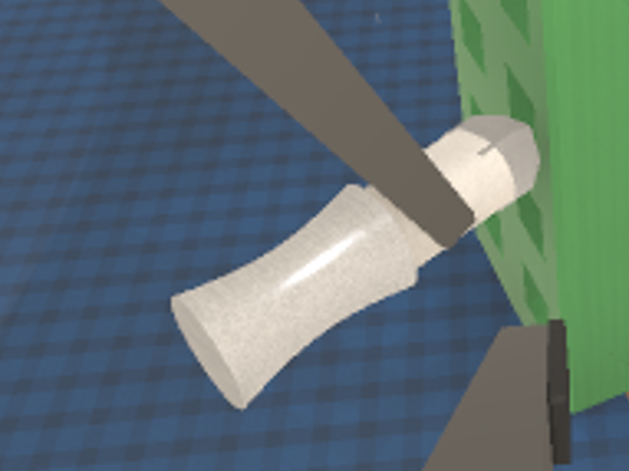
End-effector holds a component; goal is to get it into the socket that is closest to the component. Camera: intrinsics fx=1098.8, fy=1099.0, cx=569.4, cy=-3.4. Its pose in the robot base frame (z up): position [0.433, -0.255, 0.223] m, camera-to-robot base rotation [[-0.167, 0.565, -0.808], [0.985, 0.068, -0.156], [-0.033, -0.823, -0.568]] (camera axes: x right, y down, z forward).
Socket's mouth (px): (521, 112)
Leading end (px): (522, 137)
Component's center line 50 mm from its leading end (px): (288, 297)
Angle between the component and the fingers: 75 deg
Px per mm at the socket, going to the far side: 1.4
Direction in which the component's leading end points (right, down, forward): [0.72, -0.43, 0.55]
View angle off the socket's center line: 76 deg
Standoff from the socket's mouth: 0.0018 m
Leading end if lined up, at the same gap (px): (512, 115)
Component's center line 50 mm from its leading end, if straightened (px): (247, 225)
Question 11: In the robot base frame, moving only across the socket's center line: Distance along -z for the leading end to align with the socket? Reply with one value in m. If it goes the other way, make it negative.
-0.0020
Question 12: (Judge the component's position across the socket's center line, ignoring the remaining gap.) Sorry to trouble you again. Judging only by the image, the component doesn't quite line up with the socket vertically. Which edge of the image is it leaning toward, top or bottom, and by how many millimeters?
Bottom, 4.5 mm
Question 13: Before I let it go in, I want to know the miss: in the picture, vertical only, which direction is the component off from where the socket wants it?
Down
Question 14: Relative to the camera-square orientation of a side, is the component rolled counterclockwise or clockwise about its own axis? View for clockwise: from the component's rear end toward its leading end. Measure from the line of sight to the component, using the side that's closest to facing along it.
Clockwise
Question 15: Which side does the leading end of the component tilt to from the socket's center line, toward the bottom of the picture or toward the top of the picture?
Up
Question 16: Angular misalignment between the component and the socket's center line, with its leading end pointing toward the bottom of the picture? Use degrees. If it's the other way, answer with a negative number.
-15
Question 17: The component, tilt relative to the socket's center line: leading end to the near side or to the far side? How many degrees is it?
Far side, 14 deg
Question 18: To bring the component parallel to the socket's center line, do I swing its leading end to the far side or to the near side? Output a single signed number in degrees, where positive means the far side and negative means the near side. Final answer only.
-14
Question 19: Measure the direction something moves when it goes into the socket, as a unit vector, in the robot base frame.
[-0.55, 0.83, 0.00]
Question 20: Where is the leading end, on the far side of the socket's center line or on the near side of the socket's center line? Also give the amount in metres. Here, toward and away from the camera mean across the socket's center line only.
Hard to tell from this view: probably between 0.0110 m to the near side and 0.0000 m. I'd look again from closer, or from another side.
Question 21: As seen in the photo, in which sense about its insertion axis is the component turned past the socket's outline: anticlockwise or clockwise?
anticlockwise
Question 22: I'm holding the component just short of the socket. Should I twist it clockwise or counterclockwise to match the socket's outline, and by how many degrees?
Clockwise, 16 degrees.
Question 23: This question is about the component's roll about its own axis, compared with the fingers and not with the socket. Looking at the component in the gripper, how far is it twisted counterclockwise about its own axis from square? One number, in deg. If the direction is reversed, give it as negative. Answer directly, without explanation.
-20
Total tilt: 20 deg
